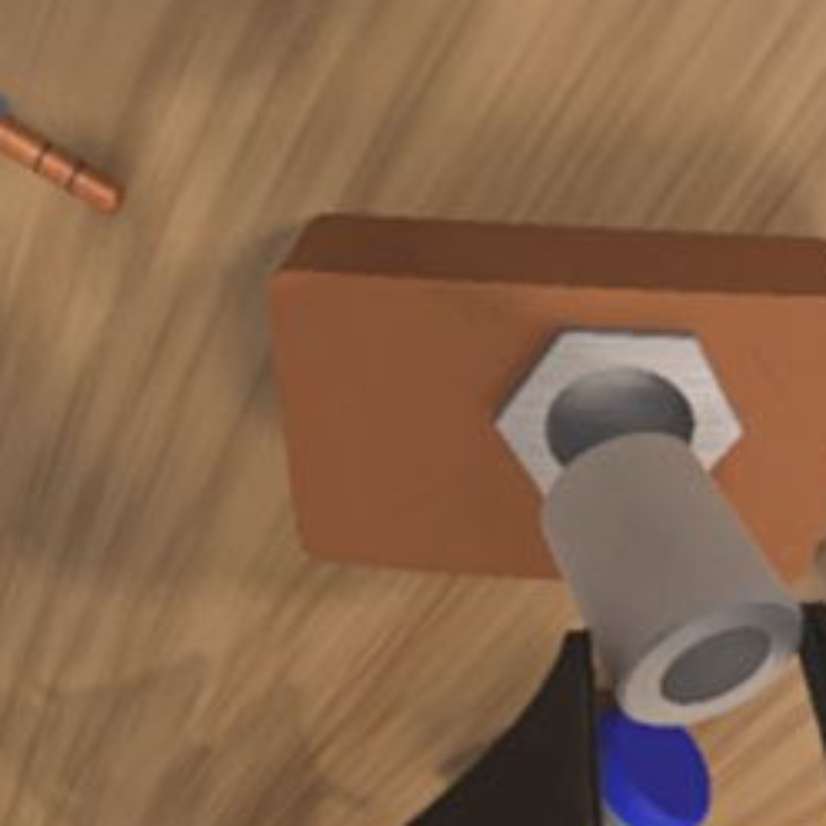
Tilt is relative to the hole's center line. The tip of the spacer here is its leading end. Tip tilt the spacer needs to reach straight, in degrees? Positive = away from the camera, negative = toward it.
+5°
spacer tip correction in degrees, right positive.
18
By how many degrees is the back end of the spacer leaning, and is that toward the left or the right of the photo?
18°, toward the right.
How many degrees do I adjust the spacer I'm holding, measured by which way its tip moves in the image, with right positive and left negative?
18°
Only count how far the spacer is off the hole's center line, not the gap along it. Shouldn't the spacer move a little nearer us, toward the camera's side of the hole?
No
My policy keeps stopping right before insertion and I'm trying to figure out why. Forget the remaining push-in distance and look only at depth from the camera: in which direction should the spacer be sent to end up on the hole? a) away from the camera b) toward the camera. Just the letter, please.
a
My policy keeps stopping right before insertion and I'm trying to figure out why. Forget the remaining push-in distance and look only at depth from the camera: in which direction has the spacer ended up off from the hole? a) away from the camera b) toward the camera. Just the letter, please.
b
